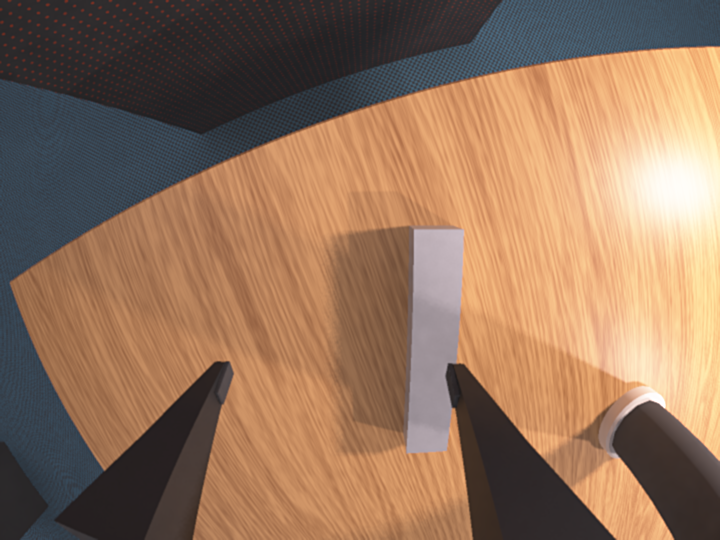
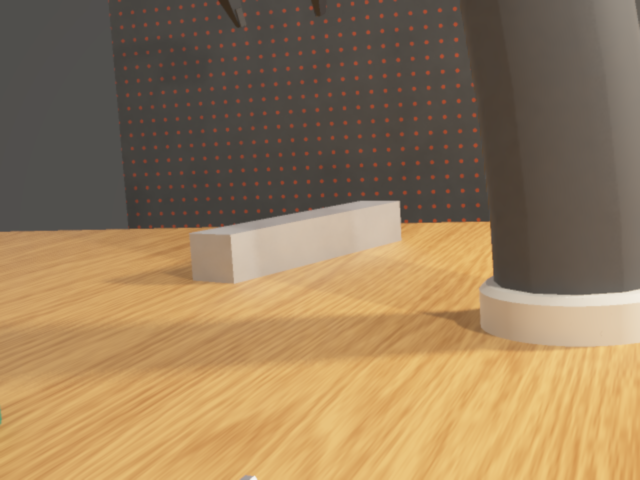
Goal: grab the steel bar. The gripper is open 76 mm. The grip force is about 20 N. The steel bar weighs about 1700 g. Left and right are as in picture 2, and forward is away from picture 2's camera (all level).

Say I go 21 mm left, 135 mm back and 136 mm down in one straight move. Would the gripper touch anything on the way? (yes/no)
no
